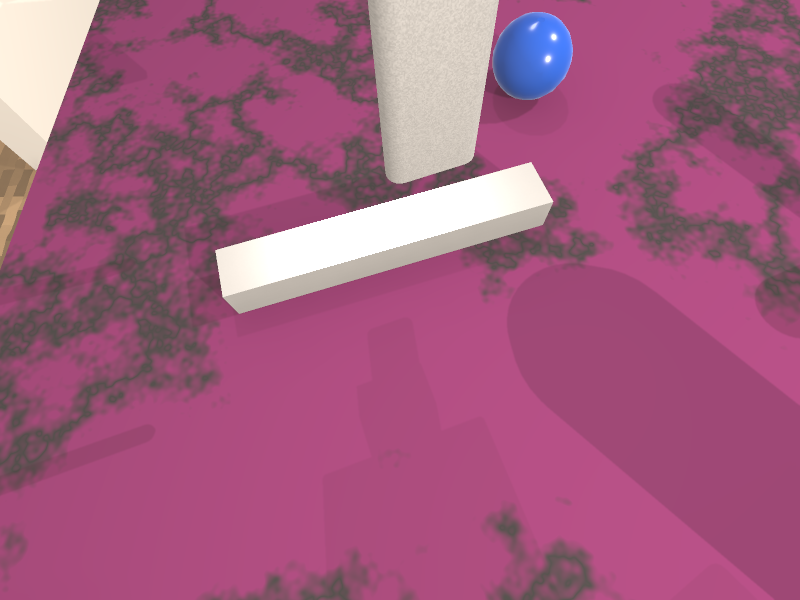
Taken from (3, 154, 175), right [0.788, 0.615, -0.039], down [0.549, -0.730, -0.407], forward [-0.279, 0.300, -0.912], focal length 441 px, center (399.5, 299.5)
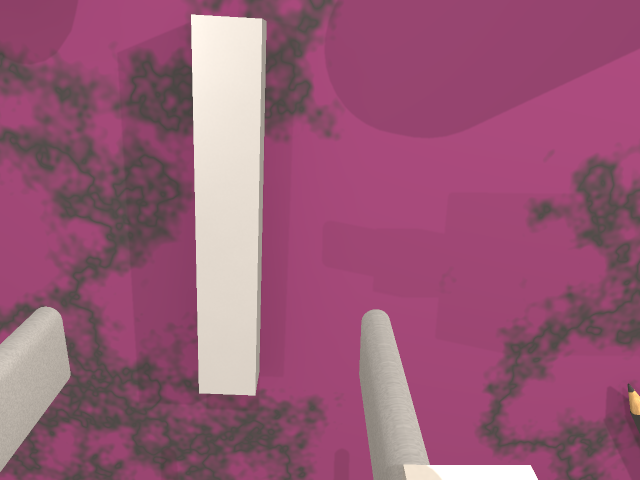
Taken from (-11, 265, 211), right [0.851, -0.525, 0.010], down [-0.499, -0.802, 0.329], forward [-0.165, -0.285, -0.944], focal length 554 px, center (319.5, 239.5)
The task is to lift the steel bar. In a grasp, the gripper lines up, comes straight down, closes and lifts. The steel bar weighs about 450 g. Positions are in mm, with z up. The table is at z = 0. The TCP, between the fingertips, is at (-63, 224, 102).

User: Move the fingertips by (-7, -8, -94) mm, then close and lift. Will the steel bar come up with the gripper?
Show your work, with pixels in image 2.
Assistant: Open fingertips: (169, 243) and (335, 245)
Their height above the table: 9 mm
Way in: clear.
The fingers overlap it by 9 mm from their tips.
Width at the pads: 23 mm
Once gripped, the pads press on it head-on.
Weight: about 450 g
Center of mass: (230, 220), 10 mm horizontally from the middle of where it's gripped
The pads can hold that.
Answer: Yes

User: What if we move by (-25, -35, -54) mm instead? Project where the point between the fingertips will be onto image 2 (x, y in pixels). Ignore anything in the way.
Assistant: (242, 374)

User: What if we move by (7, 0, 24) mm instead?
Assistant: (222, 394)
